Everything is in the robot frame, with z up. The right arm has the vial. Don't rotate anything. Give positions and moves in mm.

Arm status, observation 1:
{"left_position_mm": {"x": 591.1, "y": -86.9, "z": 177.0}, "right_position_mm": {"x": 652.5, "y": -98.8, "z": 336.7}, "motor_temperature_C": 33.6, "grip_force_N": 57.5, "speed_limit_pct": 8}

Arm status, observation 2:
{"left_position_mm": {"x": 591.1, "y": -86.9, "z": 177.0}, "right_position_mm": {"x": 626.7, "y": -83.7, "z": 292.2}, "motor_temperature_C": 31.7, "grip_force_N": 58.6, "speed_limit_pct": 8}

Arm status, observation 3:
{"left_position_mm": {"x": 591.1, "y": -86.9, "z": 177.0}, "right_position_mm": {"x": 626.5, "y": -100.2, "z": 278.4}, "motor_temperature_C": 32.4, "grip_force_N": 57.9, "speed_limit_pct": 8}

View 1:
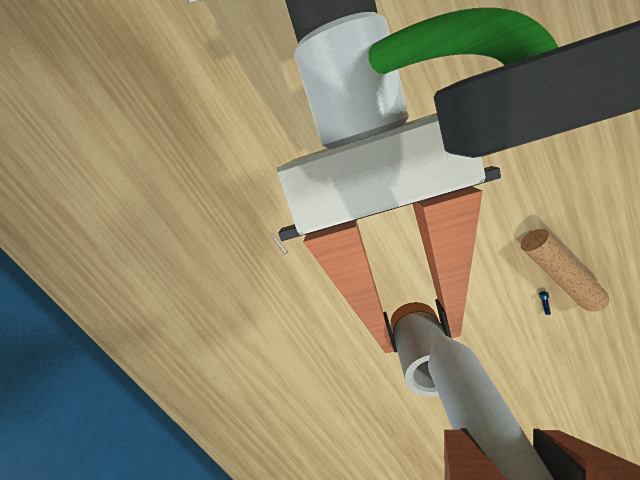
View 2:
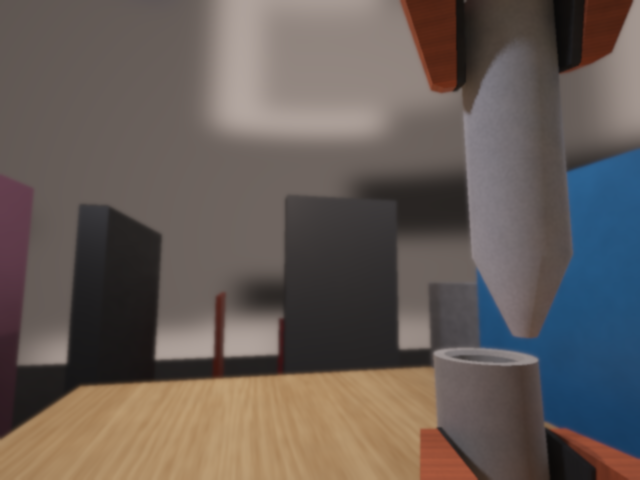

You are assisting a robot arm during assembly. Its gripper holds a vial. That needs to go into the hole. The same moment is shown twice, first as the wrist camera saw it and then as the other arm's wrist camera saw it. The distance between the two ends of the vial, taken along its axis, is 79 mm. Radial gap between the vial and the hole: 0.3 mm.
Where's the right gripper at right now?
{"x": 626.5, "y": -100.2, "z": 278.4}
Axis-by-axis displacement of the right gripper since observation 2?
{"x": -0.2, "y": -16.5, "z": -13.8}
